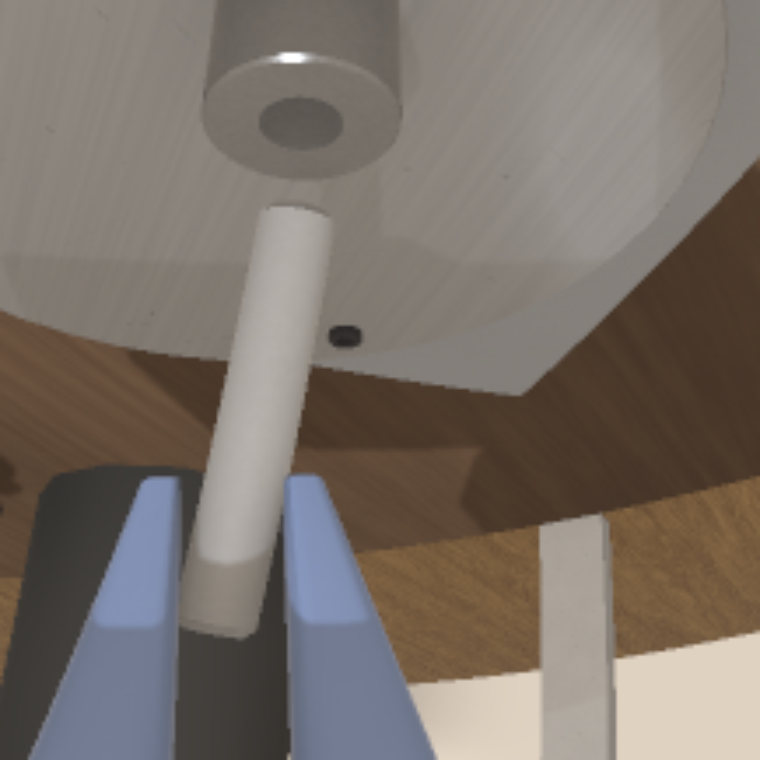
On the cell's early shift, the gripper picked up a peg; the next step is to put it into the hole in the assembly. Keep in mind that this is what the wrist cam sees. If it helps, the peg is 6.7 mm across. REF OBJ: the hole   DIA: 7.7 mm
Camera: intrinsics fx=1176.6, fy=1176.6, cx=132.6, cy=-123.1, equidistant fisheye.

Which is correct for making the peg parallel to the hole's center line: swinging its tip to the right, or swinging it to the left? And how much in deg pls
6 degrees left
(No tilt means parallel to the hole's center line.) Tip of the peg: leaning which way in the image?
Right
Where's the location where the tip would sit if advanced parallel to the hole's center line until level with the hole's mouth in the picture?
[303, 142]
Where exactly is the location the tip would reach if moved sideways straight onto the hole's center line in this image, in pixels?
[297, 193]
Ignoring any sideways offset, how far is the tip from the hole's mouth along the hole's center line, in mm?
7.6 mm
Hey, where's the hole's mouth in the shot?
[301, 124]
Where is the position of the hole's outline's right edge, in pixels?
[343, 126]
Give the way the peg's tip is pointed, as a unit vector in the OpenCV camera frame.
[0.22, -0.82, 0.53]
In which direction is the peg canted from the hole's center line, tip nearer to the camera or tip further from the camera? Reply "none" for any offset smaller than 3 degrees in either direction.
Nearer
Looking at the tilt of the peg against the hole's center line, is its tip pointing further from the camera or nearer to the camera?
Nearer
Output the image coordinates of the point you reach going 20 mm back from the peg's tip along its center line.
[255, 434]
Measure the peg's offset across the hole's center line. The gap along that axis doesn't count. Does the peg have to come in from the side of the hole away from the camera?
Yes
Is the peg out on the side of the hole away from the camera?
Yes
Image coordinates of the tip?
[298, 210]
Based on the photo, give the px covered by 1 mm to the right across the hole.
11.1
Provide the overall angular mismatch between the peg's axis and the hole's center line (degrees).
17
